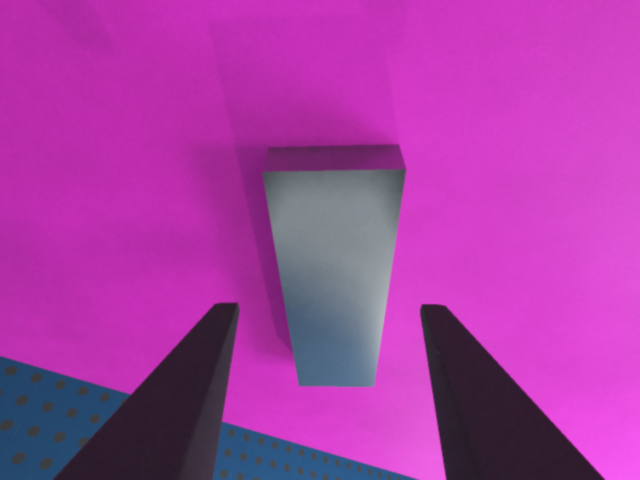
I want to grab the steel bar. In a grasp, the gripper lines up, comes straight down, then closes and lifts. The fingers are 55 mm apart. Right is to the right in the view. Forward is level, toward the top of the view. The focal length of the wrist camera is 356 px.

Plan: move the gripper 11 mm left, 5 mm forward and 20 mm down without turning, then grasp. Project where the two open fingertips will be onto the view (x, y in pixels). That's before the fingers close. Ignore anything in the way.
[216, 249] and [379, 249]

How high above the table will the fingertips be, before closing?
8 mm

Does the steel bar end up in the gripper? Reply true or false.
false

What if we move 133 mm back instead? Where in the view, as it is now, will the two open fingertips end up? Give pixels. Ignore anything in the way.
[275, 449] and [374, 451]

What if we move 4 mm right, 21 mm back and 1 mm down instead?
[261, 341] and [421, 343]

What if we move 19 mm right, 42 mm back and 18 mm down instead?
[307, 332] and [438, 333]
